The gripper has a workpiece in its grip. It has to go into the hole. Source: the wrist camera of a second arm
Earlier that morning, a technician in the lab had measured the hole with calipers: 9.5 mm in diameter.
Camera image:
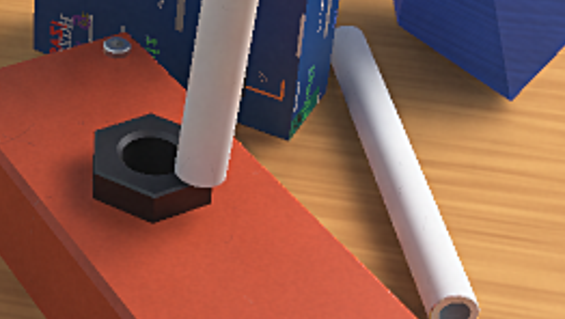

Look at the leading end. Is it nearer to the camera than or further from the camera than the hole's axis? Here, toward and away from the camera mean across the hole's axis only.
Nearer
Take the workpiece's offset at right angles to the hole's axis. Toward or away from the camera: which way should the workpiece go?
Away from the camera
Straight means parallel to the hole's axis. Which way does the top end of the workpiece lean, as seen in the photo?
Right
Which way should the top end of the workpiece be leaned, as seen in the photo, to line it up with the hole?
Left
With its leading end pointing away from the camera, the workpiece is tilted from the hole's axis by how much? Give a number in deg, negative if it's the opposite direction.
-3
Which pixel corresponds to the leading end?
[200, 171]
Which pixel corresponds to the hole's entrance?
[152, 152]
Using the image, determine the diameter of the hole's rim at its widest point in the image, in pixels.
62
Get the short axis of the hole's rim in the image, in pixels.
38
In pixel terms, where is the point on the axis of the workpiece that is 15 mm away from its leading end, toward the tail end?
[214, 88]
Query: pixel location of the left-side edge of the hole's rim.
[121, 149]
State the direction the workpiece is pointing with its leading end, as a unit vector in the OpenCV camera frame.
[-0.07, 0.88, 0.47]
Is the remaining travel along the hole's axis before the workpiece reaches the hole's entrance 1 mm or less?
Yes
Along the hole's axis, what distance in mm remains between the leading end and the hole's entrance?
0.5 mm
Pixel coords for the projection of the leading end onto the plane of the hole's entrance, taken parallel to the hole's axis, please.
[200, 174]
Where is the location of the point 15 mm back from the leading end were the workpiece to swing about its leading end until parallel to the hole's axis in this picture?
[207, 90]
